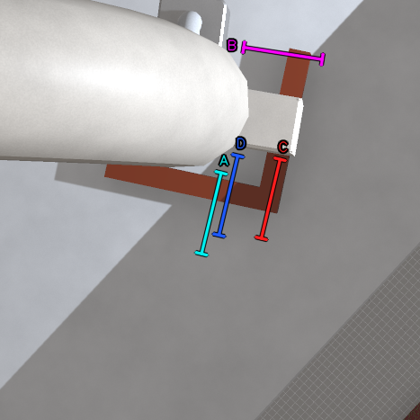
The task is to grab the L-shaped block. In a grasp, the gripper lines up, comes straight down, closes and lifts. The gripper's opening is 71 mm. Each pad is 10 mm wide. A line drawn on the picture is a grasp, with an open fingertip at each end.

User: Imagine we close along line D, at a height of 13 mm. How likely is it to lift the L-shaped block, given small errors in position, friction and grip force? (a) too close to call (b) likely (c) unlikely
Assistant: b
